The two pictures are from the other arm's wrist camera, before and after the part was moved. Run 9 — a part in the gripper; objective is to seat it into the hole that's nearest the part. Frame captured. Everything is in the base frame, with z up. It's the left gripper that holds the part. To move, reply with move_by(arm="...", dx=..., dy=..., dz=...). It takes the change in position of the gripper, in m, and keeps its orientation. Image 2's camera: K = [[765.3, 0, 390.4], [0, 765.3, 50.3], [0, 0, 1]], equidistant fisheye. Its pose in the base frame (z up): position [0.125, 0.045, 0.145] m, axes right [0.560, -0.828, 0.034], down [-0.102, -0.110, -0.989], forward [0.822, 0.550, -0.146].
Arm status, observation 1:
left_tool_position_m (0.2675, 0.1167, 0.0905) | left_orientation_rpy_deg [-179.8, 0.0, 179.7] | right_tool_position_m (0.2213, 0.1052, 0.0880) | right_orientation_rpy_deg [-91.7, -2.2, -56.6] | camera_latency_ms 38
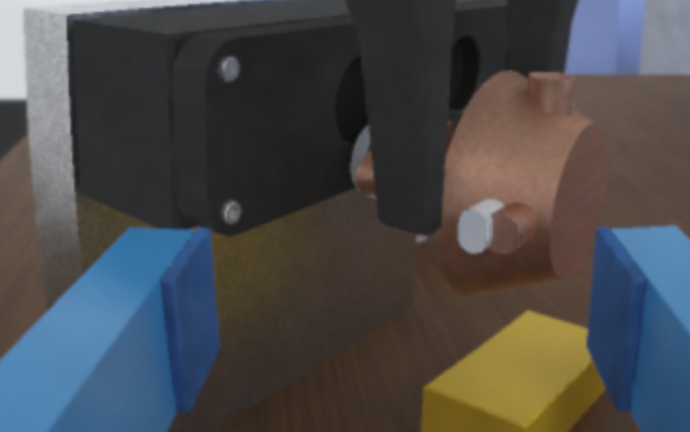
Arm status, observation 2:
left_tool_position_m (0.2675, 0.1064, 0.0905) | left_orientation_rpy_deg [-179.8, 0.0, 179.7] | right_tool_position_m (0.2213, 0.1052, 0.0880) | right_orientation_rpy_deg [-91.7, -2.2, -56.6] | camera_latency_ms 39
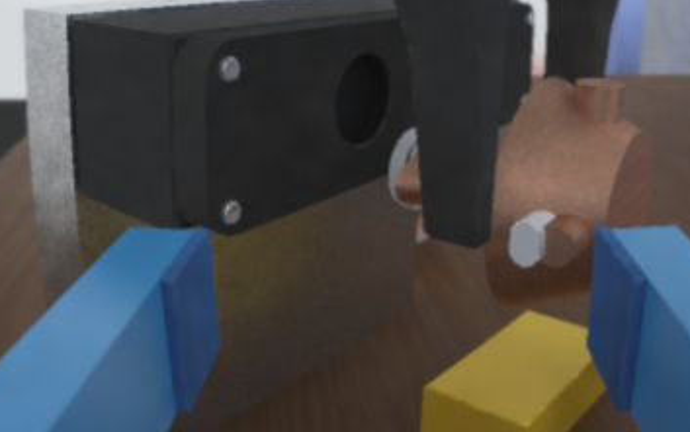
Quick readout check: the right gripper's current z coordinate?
0.0880 m

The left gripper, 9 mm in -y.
move_by(arm="left", dx=0.0000, dy=-0.0090, dz=0.0000)
